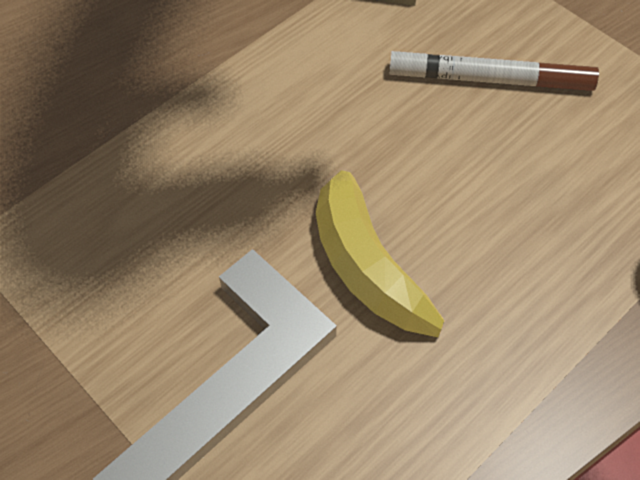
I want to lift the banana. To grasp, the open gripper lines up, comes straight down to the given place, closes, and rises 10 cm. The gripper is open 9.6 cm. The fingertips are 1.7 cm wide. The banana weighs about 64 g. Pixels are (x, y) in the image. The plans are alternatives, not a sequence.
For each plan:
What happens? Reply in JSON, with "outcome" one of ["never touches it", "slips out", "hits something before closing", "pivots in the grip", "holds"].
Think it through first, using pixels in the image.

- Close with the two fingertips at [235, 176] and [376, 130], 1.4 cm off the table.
Way in: clear.
Between the pads: nothing. They close 1.4 cm to the side of it.
Answer: {"outcome": "never touches it"}

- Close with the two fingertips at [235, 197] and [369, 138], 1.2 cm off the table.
Way in: clear.
Between the pads: nothing. They close 0.6 cm to the side of it.
Answer: {"outcome": "never touches it"}
